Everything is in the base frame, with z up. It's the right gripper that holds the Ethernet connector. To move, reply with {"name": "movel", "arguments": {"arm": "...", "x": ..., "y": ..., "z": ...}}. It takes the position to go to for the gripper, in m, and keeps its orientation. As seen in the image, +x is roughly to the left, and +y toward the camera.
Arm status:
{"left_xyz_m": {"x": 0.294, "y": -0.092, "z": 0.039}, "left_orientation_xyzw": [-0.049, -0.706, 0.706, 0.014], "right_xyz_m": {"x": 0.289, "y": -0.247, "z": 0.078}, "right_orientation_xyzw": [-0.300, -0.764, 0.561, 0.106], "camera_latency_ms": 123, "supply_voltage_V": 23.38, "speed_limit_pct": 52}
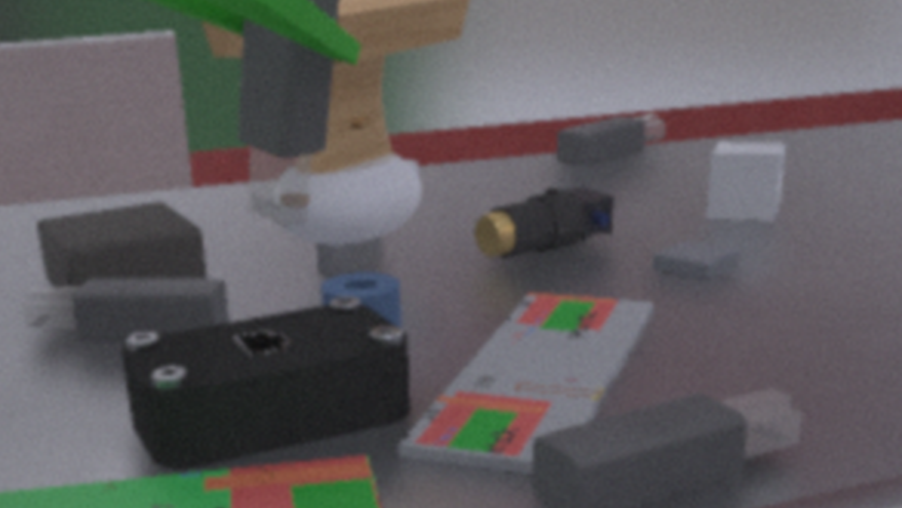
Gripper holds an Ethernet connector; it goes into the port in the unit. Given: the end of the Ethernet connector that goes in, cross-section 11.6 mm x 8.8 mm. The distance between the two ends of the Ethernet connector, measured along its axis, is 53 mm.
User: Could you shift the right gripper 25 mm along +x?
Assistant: {"name": "movel", "arguments": {"arm": "right", "x": 0.314, "y": -0.247, "z": 0.078}}

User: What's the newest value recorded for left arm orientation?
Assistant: [-0.049, -0.706, 0.706, 0.014]
